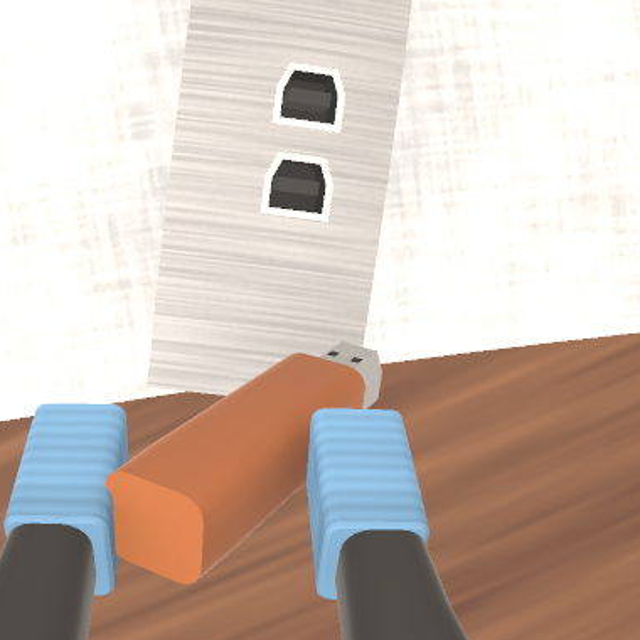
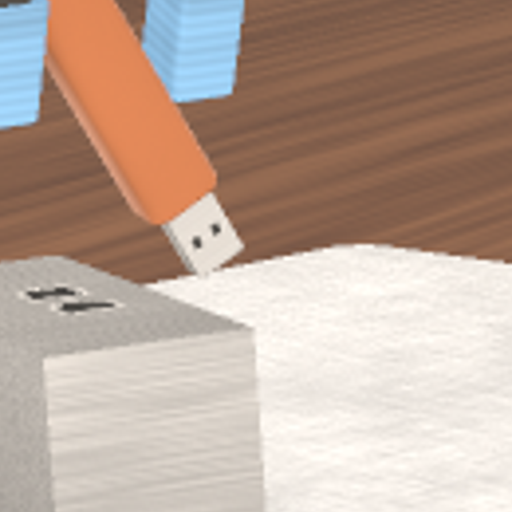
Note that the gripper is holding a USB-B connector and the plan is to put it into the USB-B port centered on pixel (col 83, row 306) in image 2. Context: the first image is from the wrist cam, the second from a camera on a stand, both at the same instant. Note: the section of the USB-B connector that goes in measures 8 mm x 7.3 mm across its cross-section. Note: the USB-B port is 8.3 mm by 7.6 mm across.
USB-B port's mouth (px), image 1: (298, 186)
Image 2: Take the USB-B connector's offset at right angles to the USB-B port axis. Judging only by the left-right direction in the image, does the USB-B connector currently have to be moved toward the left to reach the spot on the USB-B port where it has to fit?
Yes
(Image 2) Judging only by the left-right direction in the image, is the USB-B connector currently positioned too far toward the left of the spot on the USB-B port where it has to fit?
No
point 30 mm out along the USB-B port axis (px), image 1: (320, 186)
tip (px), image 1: (357, 368)
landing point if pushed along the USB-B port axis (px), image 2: (216, 320)
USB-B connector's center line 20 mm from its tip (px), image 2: (152, 154)
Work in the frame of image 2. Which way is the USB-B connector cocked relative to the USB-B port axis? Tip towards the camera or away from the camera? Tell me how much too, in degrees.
away, 22.8 deg
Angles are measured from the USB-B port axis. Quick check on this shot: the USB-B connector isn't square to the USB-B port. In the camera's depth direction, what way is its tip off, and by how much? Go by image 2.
Away from the camera, 22.8°
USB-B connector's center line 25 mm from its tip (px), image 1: (278, 429)
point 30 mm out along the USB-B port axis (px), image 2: (69, 113)
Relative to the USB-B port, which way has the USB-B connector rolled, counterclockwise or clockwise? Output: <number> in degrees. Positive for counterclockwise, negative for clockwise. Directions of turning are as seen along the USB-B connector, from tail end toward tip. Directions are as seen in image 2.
0.2
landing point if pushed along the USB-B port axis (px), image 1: (347, 355)
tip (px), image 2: (212, 257)
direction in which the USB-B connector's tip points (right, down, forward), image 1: [0.50, -0.41, 0.76]
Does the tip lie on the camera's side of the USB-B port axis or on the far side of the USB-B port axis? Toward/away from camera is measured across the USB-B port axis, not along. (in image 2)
camera's side
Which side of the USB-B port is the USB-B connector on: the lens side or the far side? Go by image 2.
the lens side
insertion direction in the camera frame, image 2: [0.08, 0.99, 0.14]
